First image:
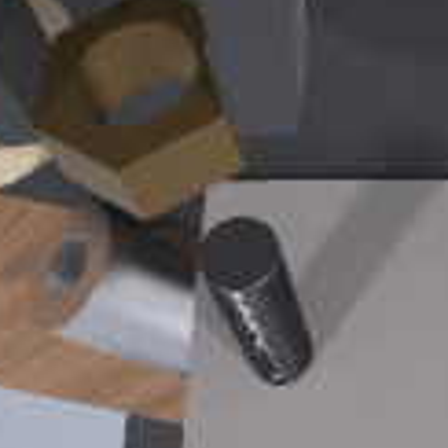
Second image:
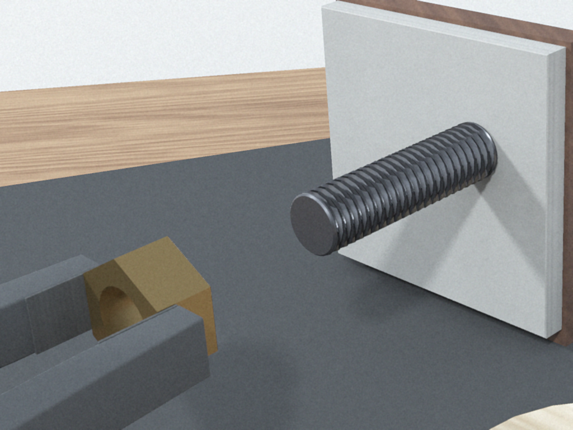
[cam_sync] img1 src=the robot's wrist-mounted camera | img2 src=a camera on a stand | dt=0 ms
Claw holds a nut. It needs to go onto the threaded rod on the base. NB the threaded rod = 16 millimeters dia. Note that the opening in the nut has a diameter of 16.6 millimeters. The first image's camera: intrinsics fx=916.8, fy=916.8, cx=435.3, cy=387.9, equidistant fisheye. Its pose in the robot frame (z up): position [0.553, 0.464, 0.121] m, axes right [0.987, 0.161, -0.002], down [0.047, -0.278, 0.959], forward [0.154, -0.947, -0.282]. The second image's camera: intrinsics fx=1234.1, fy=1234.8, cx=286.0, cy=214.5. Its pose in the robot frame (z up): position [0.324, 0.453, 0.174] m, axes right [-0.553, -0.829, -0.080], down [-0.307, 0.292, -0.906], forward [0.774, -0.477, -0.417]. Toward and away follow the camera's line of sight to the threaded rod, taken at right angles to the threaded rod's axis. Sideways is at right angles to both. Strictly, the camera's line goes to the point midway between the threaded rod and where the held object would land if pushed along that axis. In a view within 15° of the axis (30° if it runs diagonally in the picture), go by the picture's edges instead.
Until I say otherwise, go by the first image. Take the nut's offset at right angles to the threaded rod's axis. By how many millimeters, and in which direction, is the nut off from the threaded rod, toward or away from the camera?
1.9 mm away from the camera

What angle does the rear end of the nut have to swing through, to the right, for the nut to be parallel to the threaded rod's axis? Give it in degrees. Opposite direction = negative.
1

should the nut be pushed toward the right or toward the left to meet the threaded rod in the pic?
toward the right

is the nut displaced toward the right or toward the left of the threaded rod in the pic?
toward the left
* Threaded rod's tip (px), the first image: x=237, y=253
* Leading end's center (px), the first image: x=160, y=127
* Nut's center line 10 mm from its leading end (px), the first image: x=141, y=87
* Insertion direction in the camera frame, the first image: [-0.02, 0.28, 0.96]
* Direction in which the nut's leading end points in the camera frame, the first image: [-0.01, 0.28, 0.96]
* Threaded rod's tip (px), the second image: x=311, y=225
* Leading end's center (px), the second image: x=176, y=299
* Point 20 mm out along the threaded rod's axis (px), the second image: x=245, y=256
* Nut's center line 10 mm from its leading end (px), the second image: x=137, y=317
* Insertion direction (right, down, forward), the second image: [0.74, -0.33, 0.58]
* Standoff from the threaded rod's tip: 42.0 mm
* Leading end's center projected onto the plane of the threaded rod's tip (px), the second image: x=322, y=230
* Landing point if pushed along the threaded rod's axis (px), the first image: x=217, y=252
